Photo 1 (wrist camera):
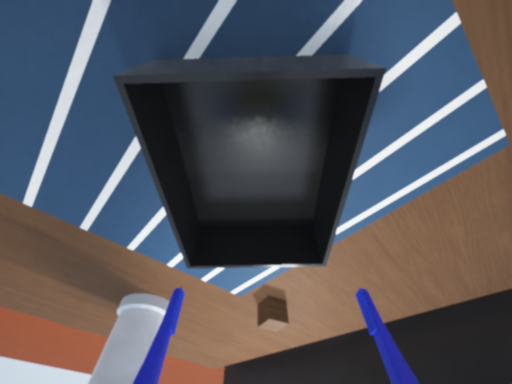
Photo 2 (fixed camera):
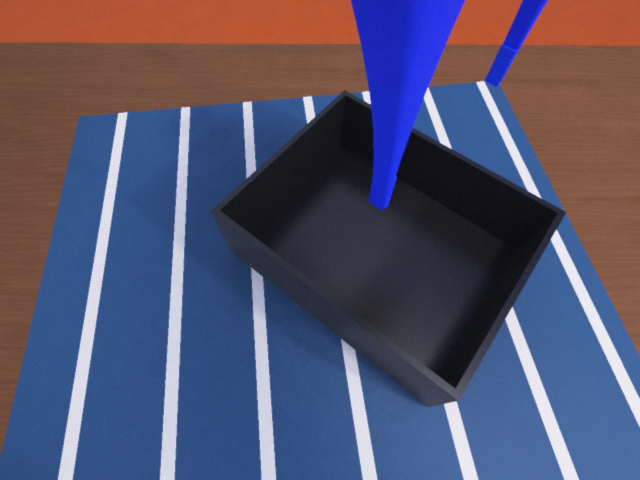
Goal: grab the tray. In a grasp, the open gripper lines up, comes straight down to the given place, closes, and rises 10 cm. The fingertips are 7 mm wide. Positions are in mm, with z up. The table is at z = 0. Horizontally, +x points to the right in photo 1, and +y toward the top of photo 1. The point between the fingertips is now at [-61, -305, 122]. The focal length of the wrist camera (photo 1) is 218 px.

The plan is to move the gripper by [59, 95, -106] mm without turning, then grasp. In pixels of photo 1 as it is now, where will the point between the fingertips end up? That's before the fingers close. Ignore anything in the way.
[355, 64]

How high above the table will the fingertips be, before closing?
17 mm

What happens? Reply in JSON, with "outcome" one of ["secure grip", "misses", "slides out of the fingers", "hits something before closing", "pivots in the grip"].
{"outcome": "hits something before closing"}

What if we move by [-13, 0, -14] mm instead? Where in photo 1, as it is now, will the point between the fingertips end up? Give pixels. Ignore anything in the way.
[248, 268]

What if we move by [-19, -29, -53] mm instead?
[242, 247]

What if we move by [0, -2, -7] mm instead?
[269, 281]

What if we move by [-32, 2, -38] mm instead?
[220, 236]

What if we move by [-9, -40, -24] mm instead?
[255, 286]

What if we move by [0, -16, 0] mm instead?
[269, 304]

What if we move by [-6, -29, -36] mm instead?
[258, 263]

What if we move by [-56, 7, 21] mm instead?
[152, 328]
